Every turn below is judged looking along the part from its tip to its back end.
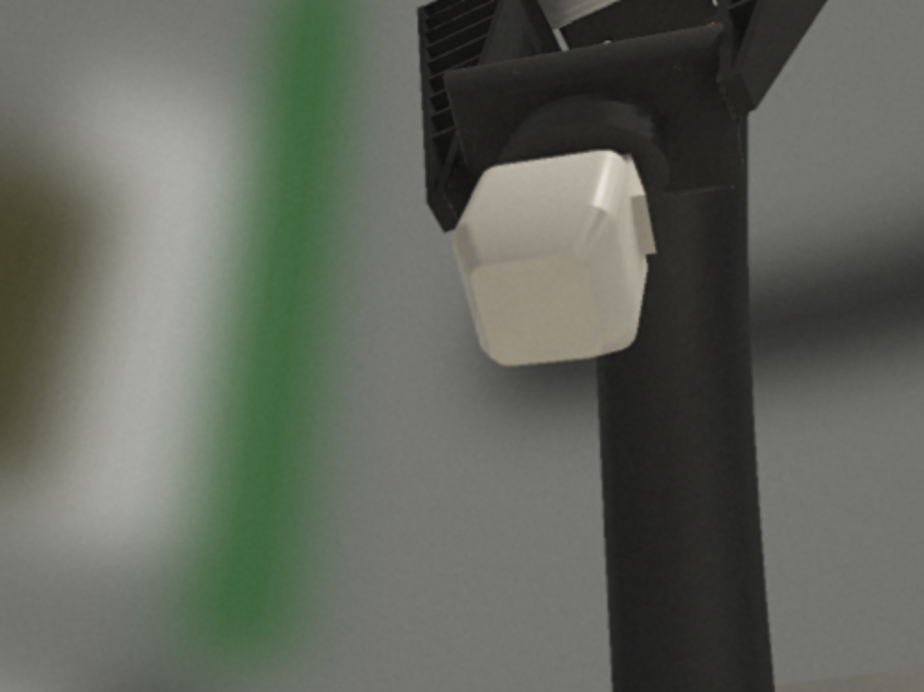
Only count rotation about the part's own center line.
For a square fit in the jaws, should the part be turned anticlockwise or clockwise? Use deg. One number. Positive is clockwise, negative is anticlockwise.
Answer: -14

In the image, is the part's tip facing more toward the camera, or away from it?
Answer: Toward

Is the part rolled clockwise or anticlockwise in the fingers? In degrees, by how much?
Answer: Clockwise, 14 degrees
